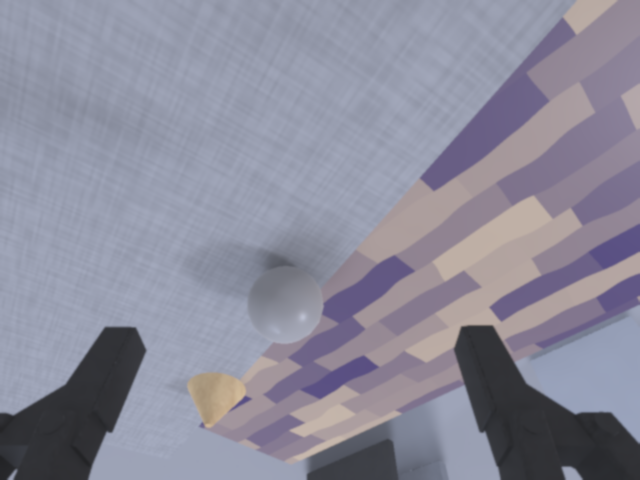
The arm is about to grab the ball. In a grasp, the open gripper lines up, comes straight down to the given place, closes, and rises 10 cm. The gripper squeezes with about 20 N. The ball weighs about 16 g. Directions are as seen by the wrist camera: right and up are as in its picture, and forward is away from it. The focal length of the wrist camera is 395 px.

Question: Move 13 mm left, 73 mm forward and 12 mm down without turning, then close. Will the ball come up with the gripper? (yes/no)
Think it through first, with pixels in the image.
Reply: Open fingertips: (186, 324) and (373, 323)
Their height above the table: 31 mm
Way in: clear.
The fingers overlap it by 5 mm from their tips.
They meet a corner or a slope.
That's too steep for friction to hold.
Answer: no

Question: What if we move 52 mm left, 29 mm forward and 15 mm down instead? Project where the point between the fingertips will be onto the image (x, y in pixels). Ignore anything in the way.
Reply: (152, 359)

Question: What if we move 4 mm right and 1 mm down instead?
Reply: (313, 343)

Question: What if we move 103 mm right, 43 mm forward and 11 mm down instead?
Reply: (573, 338)

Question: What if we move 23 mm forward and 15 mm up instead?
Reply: (302, 275)

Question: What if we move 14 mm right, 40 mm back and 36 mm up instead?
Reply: (365, 184)

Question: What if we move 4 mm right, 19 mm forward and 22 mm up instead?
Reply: (314, 255)

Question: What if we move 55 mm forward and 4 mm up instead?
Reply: (306, 294)
